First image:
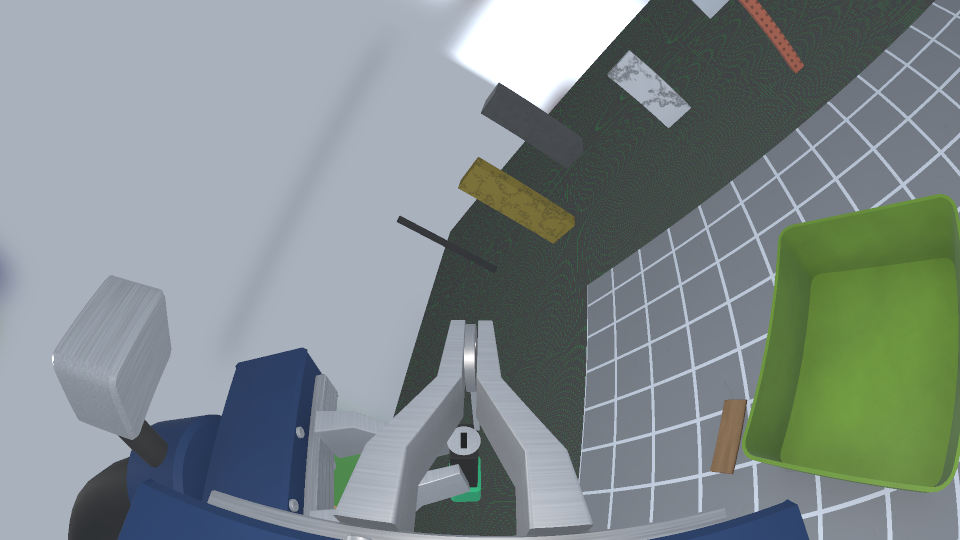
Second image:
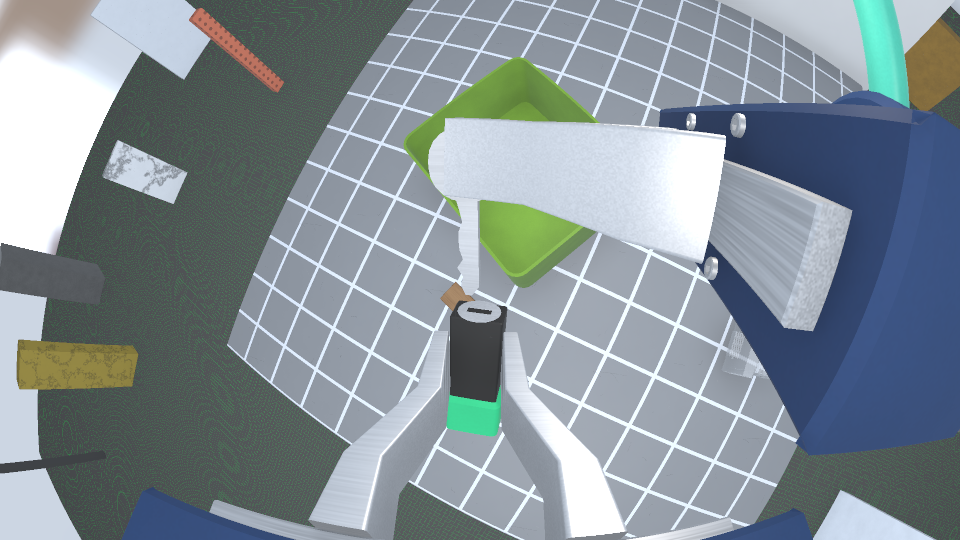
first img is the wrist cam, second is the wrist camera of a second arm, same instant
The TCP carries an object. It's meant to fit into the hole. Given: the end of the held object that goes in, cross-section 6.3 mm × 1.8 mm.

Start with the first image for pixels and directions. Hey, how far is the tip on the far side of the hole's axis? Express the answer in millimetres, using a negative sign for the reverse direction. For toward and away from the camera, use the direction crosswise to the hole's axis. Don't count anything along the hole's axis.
4.1
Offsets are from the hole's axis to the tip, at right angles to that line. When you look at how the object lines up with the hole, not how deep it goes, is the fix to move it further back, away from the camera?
No
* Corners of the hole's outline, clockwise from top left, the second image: [468, 307], [492, 310], [490, 314], [466, 311]
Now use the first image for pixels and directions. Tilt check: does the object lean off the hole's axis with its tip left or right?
Right
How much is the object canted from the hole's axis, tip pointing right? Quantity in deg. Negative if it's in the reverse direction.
3.1
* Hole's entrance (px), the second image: [479, 311]
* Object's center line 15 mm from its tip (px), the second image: [468, 246]
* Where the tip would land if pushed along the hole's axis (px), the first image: [477, 431]
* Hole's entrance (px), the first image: [463, 440]
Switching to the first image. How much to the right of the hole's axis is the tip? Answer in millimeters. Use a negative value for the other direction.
5.0
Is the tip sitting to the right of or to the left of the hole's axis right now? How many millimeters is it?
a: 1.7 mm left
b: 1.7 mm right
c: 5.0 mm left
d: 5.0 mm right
d
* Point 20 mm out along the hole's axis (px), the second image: [482, 244]
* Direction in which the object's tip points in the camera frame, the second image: [0.02, 0.90, 0.45]
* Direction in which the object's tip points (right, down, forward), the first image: [0.05, 0.83, 0.55]
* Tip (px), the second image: [469, 293]
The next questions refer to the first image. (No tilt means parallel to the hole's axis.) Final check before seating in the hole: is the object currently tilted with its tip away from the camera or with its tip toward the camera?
It is tilted with its tip 2.5° toward the camera.
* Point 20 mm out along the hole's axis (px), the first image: [462, 411]
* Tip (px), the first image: [477, 427]
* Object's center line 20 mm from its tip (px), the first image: [474, 394]
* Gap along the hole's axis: 2.5 mm
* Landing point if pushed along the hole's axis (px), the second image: [469, 301]
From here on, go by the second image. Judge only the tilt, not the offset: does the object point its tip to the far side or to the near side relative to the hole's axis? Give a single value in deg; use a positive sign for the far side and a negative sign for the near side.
2.6
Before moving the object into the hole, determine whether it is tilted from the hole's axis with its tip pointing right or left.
Right
